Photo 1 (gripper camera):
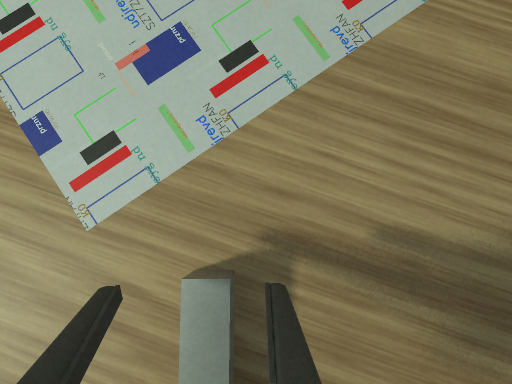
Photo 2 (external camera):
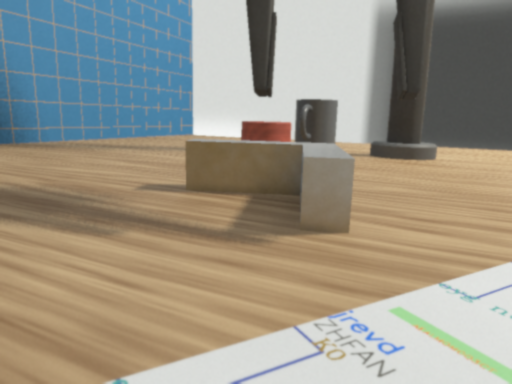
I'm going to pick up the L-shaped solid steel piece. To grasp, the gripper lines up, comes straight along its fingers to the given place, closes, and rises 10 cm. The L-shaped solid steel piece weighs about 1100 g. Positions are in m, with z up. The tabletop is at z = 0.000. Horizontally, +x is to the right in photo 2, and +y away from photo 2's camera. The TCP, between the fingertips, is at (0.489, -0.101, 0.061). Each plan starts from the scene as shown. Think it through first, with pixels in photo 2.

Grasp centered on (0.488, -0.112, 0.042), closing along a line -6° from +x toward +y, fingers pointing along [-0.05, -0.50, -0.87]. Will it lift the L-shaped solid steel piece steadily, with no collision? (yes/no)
Open fingertips: (268, 139) and (403, 143)
Their height above the table: 0.042 m
Way in: clear.
Between the pads: nothing. They close 0.012 m to the side of it.
Answer: no

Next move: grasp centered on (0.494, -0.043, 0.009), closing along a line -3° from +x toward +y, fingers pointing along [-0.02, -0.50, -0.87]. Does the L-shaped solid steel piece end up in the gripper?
Open fingertips: (273, 187) and (361, 190)
Their height above the table: 0.009 m
Way in: clear.
The fingers overlap it by 0.031 m from their tips.
Width at the pads: 0.023 m
Once gripped, the pads press on it head-on.
Weight: about 1100 g
Center of mass: (283, 172)
The pads can hold that.
Answer: Yes

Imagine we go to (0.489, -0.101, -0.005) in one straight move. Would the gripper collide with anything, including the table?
Path of the gripper's tip: (334, 94) to (325, 241)
Height above the table: 0.061 m to -0.005 m
After 0.060 m, a finger hits the table at (387, 233).
Answer: Yes
